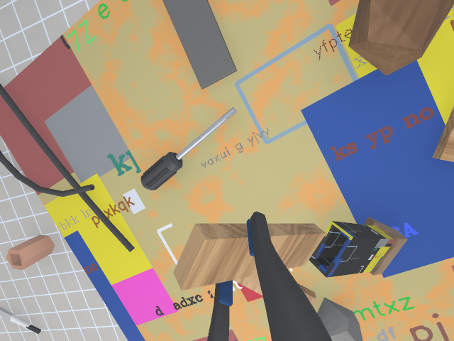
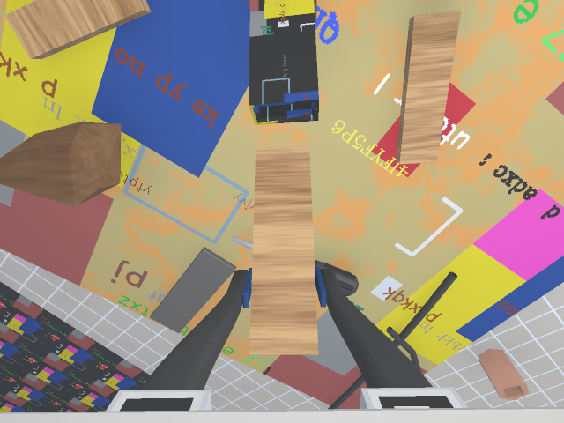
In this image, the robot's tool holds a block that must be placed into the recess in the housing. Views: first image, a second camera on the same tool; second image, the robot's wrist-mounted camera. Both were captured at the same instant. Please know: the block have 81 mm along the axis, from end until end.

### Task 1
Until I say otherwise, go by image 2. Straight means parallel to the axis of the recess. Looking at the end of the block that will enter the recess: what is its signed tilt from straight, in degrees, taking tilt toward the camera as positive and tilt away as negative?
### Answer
-5°

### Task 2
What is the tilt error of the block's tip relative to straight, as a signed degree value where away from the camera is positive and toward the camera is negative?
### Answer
+5°

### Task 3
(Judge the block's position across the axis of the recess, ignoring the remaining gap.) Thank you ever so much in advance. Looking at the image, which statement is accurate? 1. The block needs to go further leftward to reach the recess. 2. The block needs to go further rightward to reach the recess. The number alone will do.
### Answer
2

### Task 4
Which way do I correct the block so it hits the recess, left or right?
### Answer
right

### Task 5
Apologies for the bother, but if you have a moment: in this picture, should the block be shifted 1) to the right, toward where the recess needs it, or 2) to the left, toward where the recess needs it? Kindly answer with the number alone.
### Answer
1

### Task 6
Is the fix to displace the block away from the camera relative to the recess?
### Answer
No

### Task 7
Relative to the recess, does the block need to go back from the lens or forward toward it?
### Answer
Forward toward the lens, 2 mm.

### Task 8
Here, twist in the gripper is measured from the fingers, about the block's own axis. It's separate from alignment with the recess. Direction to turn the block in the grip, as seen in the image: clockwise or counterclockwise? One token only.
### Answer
clockwise

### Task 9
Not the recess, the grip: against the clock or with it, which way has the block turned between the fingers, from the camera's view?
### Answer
against
